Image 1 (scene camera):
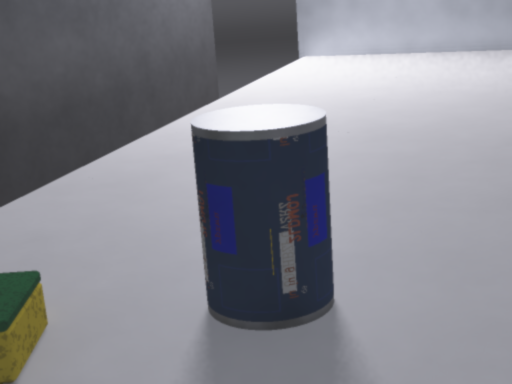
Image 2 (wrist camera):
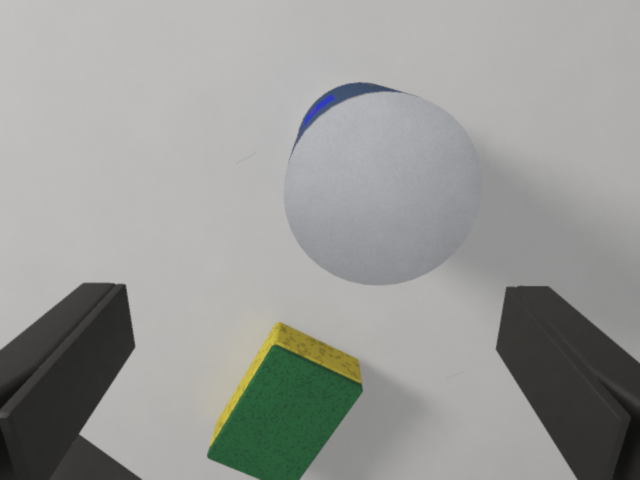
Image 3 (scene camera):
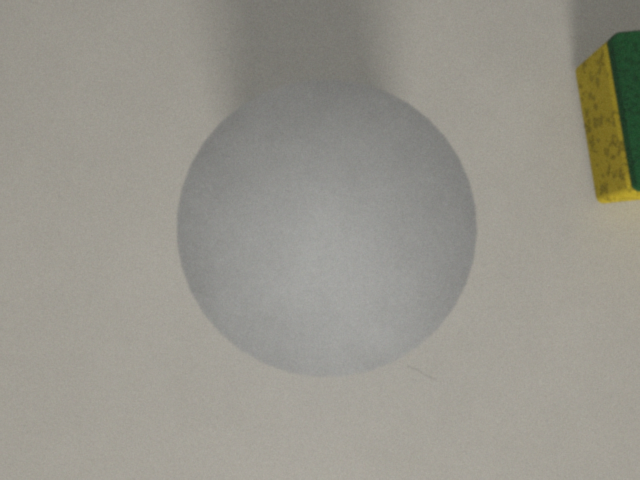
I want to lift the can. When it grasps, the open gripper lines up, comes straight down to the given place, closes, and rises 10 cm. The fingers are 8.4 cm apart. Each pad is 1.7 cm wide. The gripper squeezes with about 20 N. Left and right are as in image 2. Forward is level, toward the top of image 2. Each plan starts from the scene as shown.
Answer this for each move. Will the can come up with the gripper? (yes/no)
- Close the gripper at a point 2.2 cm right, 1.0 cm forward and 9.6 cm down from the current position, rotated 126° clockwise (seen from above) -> yes
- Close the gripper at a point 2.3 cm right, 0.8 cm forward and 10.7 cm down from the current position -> yes
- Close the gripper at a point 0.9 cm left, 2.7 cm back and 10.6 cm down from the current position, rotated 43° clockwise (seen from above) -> no
